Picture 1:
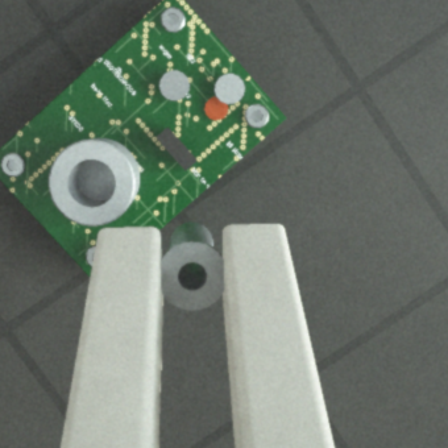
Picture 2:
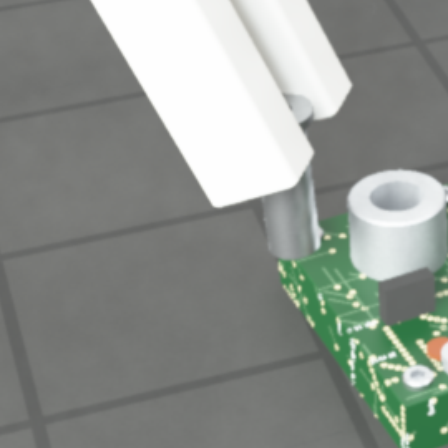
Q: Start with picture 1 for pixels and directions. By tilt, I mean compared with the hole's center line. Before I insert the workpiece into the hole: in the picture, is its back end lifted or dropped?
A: Dropped
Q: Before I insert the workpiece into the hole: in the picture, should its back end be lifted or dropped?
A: Lifted
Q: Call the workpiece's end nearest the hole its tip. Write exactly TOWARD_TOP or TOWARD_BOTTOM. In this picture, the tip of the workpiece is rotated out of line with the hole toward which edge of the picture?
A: TOWARD_TOP
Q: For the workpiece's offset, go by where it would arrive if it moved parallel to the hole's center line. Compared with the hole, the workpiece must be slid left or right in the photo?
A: Left
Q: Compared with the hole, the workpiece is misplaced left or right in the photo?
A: Right
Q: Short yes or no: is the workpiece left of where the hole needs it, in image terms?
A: No
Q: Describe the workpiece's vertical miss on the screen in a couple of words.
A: Too far down
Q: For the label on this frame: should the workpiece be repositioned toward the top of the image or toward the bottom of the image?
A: Top
